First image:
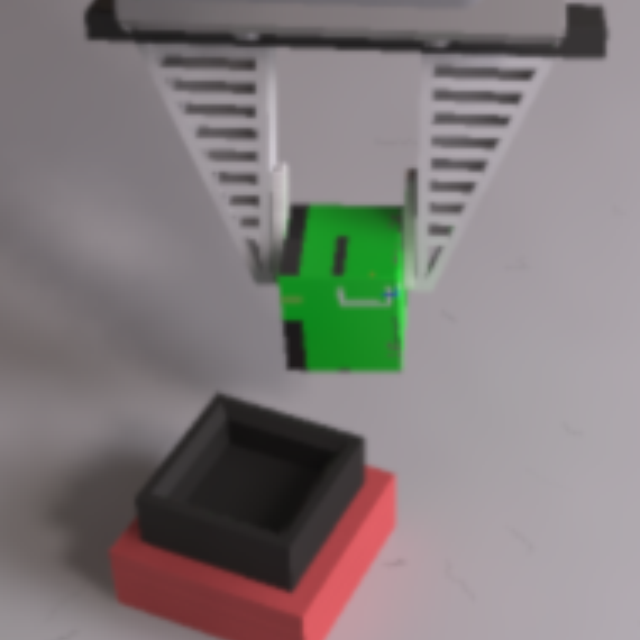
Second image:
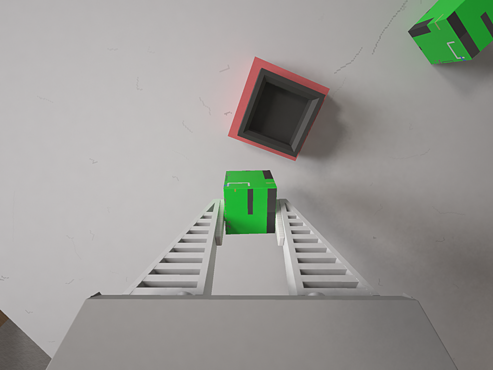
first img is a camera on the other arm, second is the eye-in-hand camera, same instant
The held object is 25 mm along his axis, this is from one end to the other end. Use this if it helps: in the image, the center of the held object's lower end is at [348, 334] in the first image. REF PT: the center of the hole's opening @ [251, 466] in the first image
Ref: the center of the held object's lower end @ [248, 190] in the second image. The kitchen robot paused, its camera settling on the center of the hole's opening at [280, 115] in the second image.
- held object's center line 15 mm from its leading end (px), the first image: [344, 278]
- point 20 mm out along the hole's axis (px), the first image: [244, 387]
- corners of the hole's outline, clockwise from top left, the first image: [225, 411], [335, 444], [278, 526], [165, 489]
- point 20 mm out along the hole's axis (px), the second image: [287, 121]
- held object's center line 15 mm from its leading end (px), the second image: [249, 202]
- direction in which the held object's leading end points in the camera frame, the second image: [-0.03, -0.36, 0.93]
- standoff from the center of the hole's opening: 0.7 mm
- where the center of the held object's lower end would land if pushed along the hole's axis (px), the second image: [248, 190]
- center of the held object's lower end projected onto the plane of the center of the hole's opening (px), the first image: [348, 337]
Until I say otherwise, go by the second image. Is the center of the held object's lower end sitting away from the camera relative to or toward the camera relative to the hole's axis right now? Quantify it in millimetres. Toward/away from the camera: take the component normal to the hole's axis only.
away, 33.0 mm
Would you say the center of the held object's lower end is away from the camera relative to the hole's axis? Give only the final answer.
yes
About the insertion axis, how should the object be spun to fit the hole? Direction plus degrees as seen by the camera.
CW 21.1°
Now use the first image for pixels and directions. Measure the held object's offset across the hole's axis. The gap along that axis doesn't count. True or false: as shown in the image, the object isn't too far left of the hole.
True
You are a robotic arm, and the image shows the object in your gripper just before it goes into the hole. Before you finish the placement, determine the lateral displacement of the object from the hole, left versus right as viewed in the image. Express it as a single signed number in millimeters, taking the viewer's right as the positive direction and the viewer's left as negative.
+20.5 mm
